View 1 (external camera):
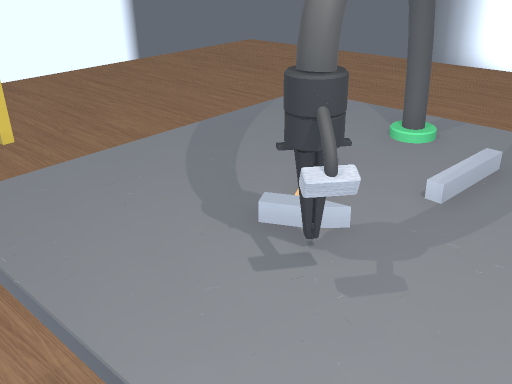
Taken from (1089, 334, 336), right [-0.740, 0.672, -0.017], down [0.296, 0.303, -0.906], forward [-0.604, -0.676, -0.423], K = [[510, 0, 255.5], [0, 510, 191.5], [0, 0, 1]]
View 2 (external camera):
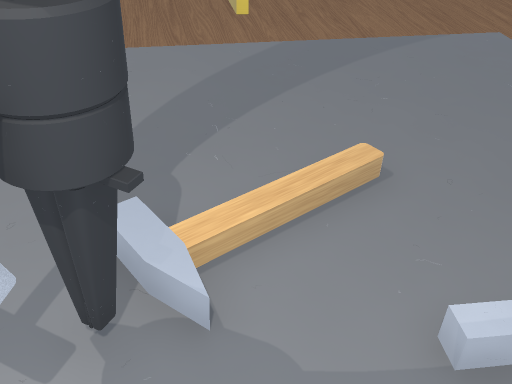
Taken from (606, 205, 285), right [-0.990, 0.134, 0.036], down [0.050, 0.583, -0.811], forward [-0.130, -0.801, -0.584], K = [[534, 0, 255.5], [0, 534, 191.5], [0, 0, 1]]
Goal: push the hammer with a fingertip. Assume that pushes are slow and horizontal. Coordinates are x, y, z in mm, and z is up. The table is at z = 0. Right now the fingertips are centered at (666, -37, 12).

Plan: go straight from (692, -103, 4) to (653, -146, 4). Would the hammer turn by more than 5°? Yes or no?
Yes
